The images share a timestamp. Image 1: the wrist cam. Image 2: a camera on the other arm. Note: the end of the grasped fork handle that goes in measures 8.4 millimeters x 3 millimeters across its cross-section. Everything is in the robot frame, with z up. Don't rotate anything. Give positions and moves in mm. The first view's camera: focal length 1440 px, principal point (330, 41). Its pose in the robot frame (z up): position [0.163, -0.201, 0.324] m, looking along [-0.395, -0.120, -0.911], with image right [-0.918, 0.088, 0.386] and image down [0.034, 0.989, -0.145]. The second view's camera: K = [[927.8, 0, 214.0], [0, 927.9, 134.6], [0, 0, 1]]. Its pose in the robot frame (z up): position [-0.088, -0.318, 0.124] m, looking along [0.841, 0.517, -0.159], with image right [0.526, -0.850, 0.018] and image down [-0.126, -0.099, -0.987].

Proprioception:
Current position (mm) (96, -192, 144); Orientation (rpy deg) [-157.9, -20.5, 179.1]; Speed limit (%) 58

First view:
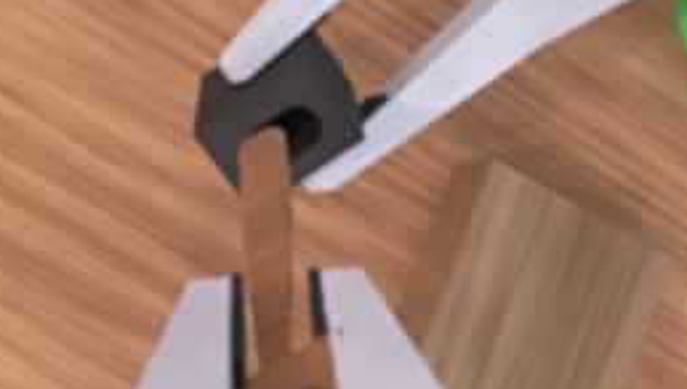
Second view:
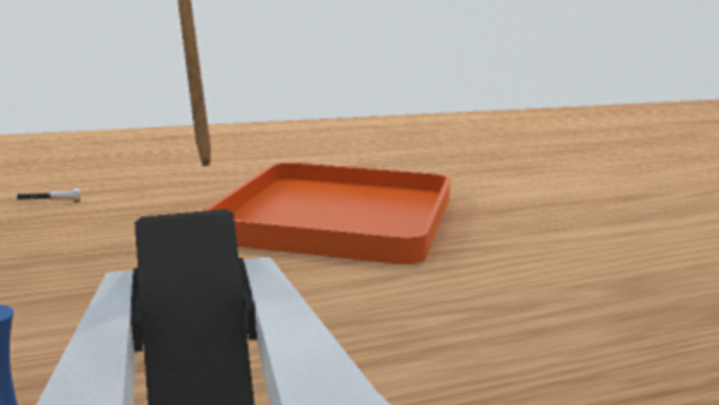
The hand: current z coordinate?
144

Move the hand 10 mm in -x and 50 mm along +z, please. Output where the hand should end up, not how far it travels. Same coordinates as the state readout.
(86, -192, 194)
